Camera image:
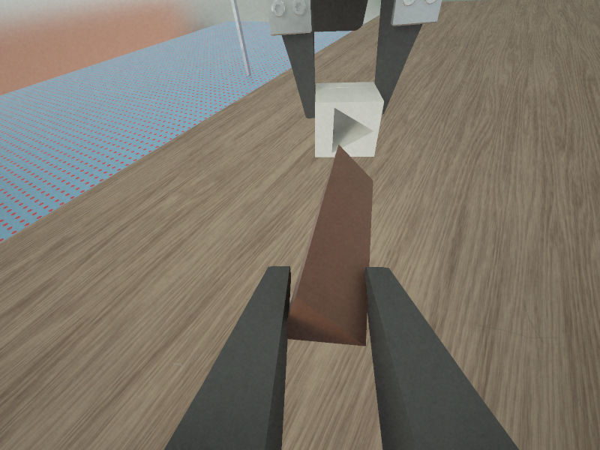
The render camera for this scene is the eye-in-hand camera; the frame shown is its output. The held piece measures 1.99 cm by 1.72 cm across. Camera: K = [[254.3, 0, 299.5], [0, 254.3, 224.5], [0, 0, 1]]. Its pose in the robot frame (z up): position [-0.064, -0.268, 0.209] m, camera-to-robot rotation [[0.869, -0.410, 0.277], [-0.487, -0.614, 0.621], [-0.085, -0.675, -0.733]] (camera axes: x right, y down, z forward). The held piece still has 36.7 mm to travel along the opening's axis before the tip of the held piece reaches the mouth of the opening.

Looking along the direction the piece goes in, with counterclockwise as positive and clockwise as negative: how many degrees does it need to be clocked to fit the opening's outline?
14°
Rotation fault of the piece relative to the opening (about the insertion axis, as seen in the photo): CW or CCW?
CW
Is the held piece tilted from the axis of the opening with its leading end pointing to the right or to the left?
right
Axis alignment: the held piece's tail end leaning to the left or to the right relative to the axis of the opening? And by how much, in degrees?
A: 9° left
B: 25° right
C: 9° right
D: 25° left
A
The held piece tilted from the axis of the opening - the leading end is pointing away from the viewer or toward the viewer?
away
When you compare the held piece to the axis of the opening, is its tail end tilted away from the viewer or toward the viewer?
toward
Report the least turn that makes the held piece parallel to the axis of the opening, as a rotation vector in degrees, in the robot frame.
[2, -1, 10]
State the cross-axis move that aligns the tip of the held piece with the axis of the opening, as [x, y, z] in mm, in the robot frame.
[2.8, -1.8, -0.1]
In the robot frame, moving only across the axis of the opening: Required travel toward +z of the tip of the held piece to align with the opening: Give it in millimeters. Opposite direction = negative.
0
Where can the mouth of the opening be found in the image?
(346, 131)
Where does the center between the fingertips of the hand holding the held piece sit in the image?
(327, 271)
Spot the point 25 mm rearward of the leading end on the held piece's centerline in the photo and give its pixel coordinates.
(336, 211)
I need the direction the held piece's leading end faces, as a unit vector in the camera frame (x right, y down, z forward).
[0.23, -0.66, 0.72]
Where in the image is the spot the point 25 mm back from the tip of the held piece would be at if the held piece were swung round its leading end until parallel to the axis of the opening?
(350, 213)
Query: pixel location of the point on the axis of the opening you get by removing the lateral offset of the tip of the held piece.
(353, 171)
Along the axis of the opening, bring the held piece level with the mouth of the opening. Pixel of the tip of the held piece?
(339, 131)
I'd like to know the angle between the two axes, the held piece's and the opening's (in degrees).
10
